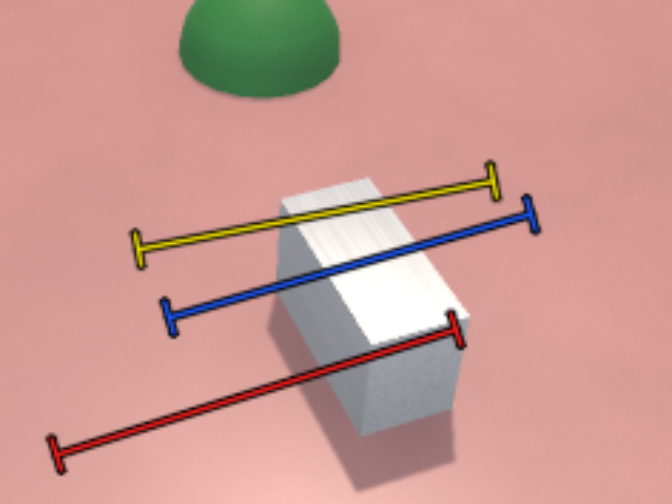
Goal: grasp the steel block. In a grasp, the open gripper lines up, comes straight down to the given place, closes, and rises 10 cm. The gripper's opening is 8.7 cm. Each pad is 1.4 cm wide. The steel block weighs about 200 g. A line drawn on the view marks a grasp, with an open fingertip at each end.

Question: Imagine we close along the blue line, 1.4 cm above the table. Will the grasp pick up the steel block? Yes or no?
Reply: Yes
